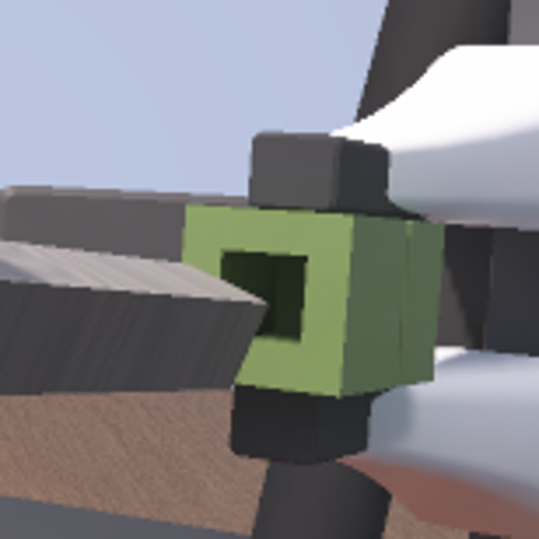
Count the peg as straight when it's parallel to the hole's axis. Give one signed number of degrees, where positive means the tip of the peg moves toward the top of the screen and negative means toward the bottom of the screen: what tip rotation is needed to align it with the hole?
2

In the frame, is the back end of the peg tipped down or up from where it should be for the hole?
up

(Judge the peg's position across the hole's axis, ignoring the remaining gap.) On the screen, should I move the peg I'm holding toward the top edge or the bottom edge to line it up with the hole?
top

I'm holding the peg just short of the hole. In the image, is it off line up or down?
down

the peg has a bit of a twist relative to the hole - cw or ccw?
cw
